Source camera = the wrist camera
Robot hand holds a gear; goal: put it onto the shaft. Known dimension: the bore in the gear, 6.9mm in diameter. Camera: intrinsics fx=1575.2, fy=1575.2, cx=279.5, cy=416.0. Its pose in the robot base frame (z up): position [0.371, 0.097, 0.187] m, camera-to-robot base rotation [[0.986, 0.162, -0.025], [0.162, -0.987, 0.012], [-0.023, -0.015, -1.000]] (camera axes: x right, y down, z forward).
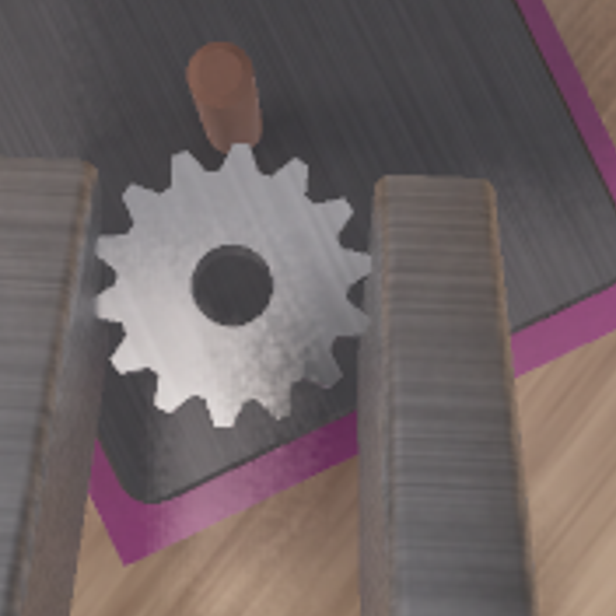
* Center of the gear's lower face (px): [233, 293]
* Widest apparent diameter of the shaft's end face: 46 px
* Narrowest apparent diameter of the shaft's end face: 45 px
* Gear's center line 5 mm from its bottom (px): [232, 288]
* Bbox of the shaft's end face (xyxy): [197, 49, 242, 94]
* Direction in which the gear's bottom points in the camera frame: [-0.01, 0.00, 1.00]
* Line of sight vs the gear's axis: 4.5°

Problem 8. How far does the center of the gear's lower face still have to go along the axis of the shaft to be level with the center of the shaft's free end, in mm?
Unclear when looking along the axis: about 14 to 31 mm. A look from the side would settle it.
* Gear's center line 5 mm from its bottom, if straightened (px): [230, 287]
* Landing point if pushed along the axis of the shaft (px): [242, 309]
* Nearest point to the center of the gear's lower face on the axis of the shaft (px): [208, 27]

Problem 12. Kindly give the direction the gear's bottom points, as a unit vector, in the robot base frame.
[-0.03, 0.01, -1.00]

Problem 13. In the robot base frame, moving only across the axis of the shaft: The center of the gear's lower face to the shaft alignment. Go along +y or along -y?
+y

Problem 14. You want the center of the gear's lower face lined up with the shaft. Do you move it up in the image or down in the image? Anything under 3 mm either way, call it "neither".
Up

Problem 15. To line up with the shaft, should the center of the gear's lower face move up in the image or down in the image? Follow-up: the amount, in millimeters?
23.7 mm up

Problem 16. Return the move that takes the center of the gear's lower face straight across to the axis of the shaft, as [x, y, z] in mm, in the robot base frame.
[-6.1, 23.0, 0.0]

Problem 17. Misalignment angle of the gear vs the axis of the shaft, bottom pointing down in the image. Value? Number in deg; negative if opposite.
-1.0

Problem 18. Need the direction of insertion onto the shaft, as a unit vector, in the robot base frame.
[0.00, 0.00, -1.00]

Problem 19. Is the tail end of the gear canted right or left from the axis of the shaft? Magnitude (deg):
1.9° right
